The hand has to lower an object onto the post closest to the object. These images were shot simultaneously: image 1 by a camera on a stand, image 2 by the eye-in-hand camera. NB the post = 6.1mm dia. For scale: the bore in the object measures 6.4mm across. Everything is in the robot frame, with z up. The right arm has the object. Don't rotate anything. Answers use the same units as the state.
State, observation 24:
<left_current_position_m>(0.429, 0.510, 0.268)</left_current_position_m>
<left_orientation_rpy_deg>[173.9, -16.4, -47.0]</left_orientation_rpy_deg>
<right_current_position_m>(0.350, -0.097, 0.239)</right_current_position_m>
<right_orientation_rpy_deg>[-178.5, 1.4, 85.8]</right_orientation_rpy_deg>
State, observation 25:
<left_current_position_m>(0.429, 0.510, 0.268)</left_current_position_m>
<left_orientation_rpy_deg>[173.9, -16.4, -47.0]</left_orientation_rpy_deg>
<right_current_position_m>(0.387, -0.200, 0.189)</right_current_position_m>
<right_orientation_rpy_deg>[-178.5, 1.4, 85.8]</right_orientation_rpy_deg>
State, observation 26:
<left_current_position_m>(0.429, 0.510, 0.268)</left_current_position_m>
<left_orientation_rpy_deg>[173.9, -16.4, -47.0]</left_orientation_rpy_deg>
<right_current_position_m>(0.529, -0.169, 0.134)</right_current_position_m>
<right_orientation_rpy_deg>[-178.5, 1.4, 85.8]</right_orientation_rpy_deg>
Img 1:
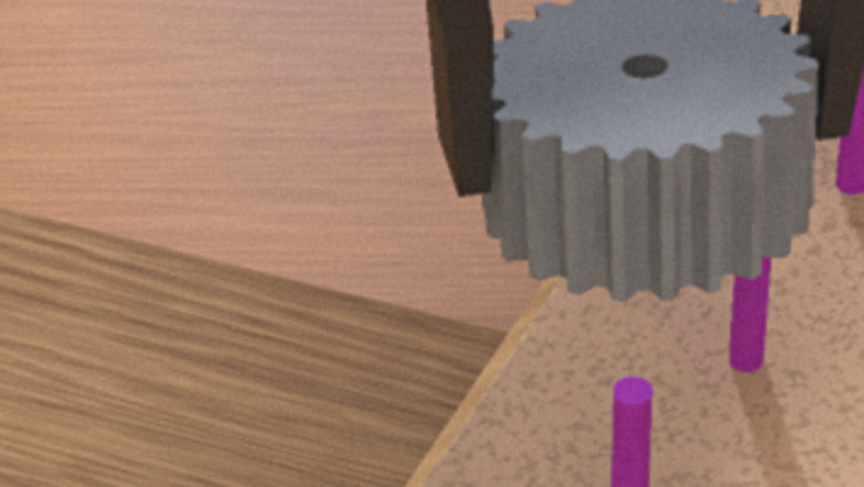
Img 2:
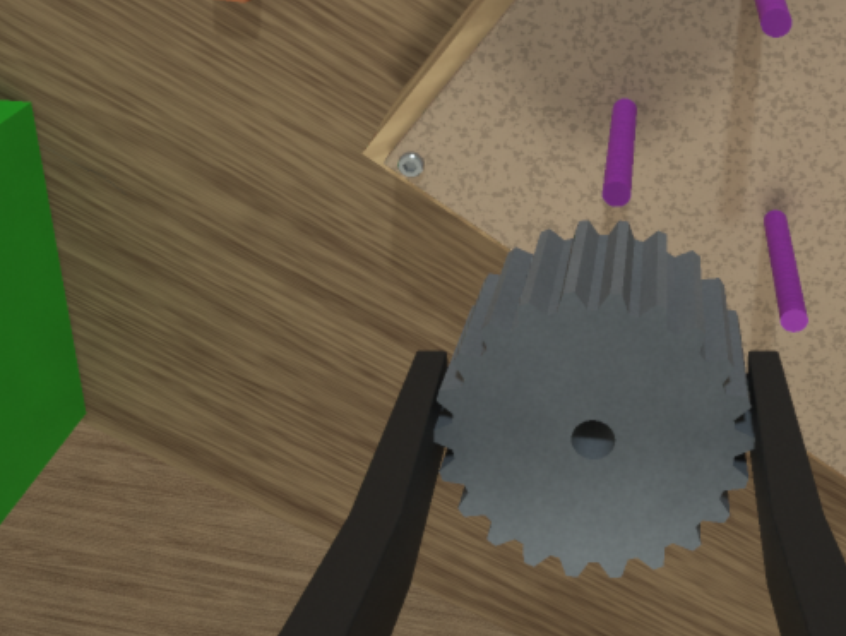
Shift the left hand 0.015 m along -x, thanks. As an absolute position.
(0.414, 0.510, 0.268)
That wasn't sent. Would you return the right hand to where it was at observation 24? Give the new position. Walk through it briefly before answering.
Now at (0.529, -0.169, 0.134)
Move by (-0.179, 0.072, 0.105)
x: 0.529 - 0.179 = 0.350
y: -0.169 + 0.072 = -0.097
z: 0.134 + 0.105 = 0.239
Answer: (0.350, -0.097, 0.239)
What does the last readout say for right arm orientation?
[-178.5, 1.4, 85.8]
